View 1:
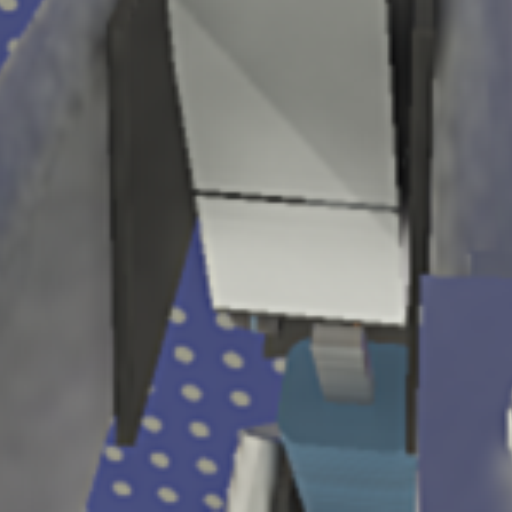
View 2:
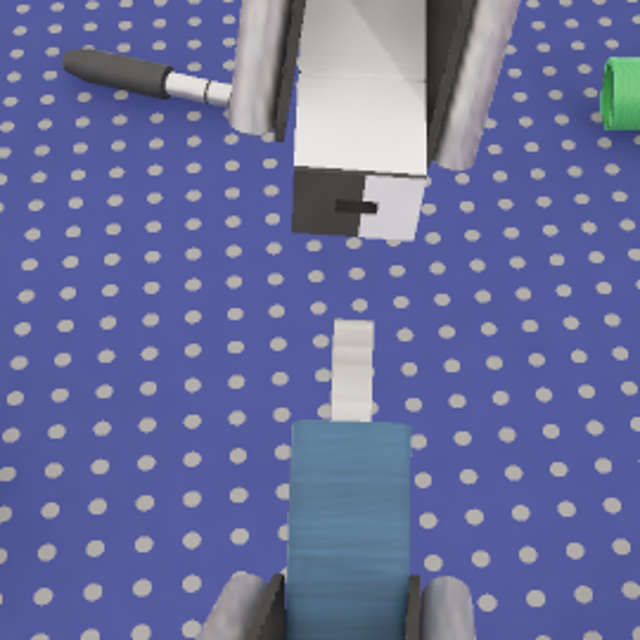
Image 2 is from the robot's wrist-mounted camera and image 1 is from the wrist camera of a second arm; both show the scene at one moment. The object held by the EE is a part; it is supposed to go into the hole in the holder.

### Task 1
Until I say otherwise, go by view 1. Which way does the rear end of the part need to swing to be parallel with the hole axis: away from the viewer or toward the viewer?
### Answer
toward
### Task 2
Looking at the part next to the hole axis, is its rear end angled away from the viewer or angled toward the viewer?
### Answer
away
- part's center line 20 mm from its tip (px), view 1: [361, 439]
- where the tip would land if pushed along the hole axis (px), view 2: [355, 218]
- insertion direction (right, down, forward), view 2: [0.00, -0.91, 0.41]
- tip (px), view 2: [353, 322]
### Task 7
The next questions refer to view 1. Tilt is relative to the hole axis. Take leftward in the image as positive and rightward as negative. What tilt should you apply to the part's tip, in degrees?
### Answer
-3.3°
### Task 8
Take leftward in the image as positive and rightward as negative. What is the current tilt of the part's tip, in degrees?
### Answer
3.3°
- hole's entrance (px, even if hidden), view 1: [321, 253]
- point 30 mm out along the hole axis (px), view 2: [349, 492]
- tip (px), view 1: [337, 335]
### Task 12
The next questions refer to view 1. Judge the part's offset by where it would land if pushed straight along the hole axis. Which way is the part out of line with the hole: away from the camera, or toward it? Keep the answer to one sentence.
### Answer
It is out of line away from the camera.
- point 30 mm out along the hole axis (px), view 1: [345, 497]
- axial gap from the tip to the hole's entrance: 11.9 mm
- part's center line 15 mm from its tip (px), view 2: [349, 477]
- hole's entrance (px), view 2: [356, 207]
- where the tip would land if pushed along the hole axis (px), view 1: [327, 230]
